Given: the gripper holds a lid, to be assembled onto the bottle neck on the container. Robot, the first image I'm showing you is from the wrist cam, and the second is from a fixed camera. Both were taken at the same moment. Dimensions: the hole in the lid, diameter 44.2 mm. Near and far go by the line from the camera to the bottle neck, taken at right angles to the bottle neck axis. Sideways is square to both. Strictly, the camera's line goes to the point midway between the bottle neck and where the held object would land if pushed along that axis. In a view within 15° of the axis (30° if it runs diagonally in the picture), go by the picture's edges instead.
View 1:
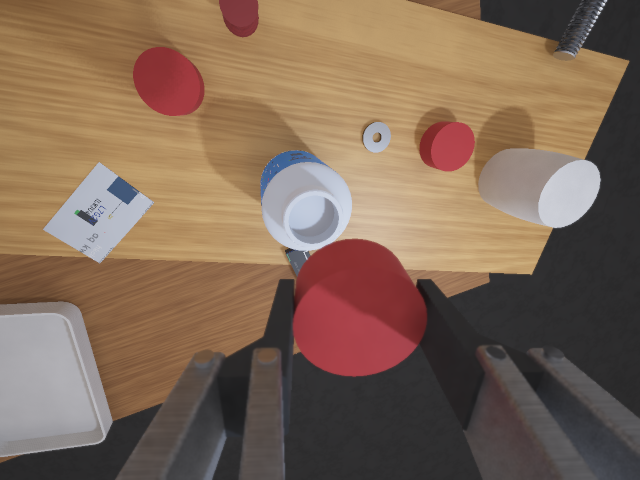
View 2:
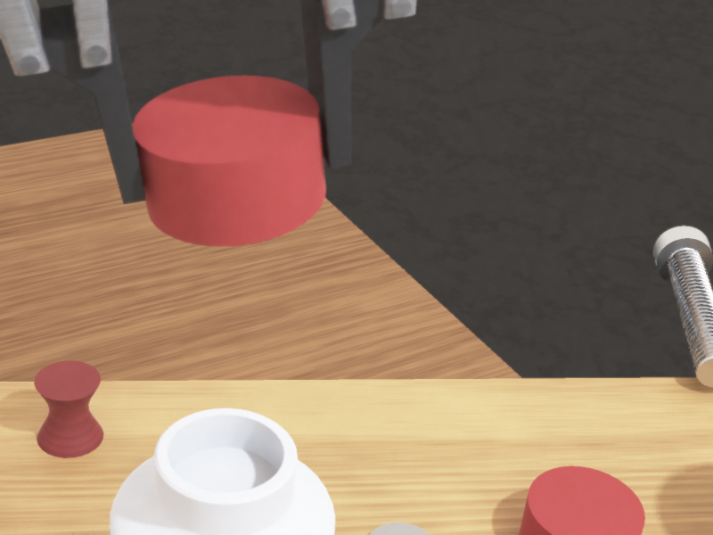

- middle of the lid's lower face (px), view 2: (236, 197)
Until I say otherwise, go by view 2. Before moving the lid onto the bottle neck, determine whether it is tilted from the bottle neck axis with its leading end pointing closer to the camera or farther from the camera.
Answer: farther
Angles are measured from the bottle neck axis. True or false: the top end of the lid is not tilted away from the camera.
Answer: True
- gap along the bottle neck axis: 89.5 mm
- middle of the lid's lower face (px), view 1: (350, 289)
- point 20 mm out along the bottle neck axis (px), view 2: (228, 401)
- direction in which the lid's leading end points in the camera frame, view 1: [-0.04, -0.39, 0.92]
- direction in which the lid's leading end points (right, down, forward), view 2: [0.06, 0.82, 0.57]
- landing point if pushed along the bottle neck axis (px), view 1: (314, 220)
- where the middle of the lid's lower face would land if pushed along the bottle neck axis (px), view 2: (226, 452)
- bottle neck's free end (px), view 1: (314, 220)
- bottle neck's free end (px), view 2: (226, 452)
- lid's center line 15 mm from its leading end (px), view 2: (230, 148)
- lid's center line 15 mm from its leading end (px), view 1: (356, 310)
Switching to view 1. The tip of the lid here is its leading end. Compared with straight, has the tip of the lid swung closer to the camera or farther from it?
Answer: farther
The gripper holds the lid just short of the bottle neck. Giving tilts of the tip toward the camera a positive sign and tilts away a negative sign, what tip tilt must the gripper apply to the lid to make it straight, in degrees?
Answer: +4°
